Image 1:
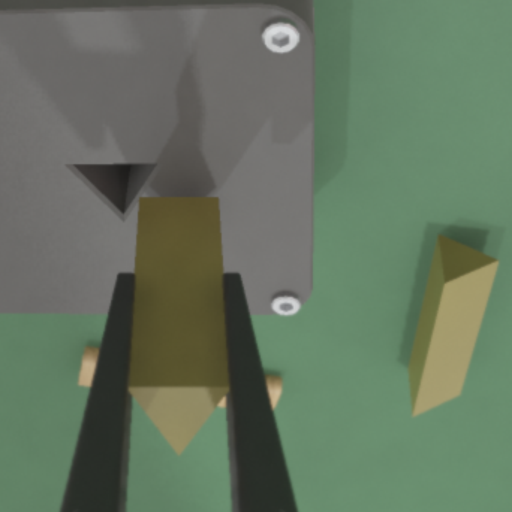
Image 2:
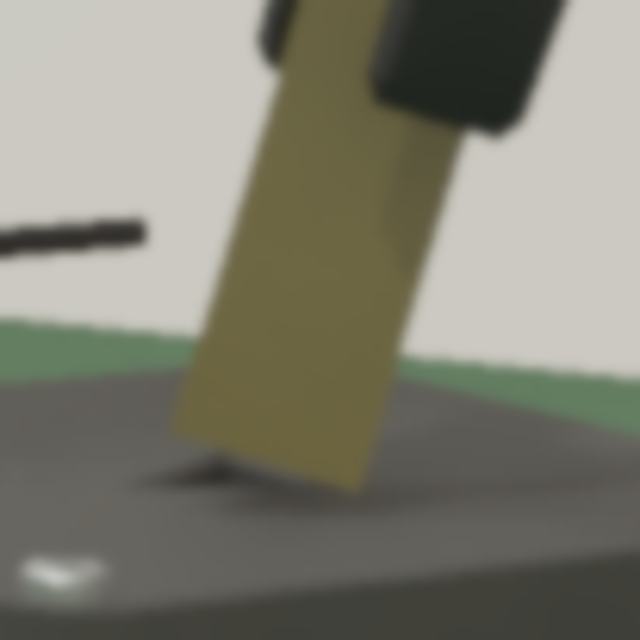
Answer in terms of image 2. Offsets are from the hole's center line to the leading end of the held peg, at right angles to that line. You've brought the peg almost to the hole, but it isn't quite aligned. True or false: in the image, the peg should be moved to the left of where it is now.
True

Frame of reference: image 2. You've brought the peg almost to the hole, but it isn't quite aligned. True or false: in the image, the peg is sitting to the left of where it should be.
False

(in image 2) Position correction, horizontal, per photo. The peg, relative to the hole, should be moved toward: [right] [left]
Left

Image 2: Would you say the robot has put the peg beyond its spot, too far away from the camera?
No

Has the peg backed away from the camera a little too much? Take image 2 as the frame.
No

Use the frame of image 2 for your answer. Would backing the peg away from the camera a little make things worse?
No

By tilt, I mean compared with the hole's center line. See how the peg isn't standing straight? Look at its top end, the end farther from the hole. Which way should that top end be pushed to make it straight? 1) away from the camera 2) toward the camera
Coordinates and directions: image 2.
2

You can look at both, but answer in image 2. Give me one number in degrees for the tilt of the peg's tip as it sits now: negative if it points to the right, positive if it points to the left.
+17°
